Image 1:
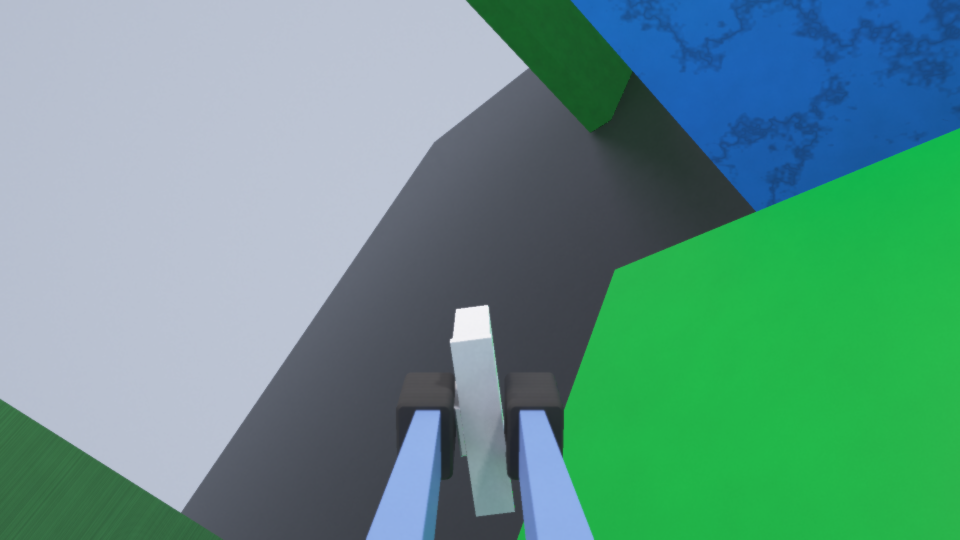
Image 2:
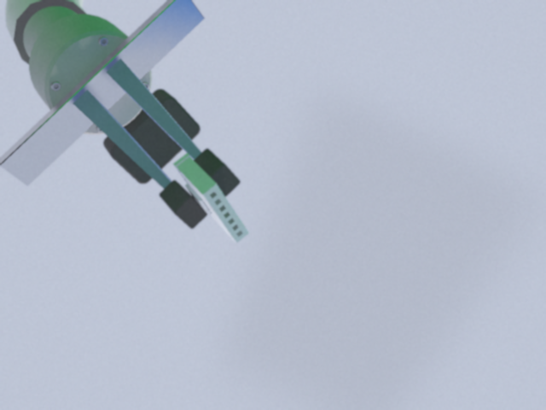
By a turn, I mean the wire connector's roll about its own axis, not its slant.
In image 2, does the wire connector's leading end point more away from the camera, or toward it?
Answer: Toward
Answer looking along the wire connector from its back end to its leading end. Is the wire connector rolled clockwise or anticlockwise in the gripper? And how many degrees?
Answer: Anticlockwise, 8 degrees
